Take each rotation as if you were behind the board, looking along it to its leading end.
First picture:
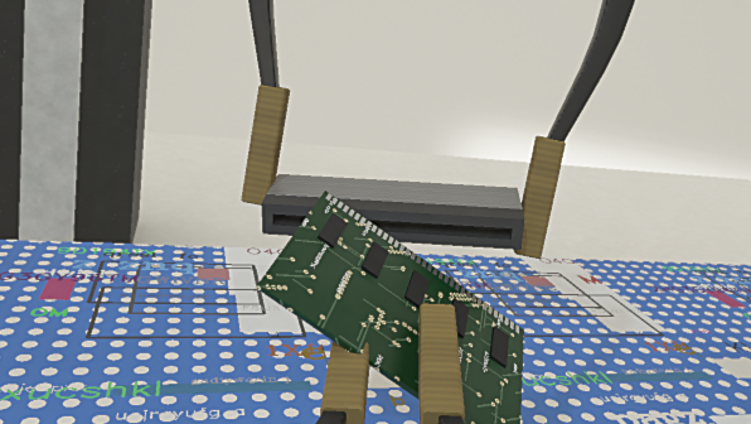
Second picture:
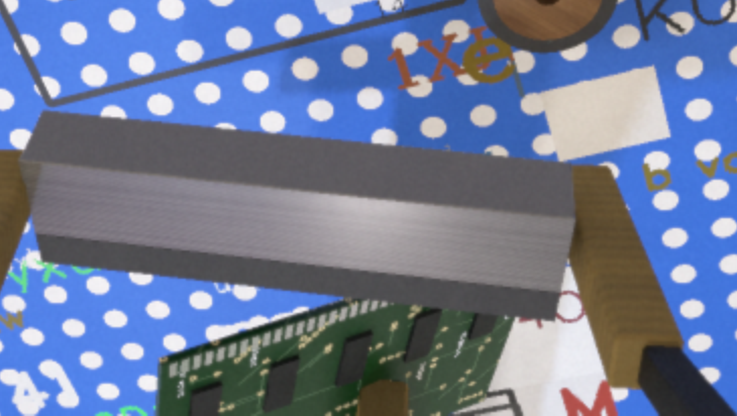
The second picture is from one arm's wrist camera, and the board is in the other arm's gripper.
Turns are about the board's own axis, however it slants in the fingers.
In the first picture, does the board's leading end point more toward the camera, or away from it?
away
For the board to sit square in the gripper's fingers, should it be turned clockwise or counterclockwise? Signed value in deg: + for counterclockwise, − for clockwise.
32
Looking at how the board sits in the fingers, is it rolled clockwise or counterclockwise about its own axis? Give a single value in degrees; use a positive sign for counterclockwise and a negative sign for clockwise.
-32
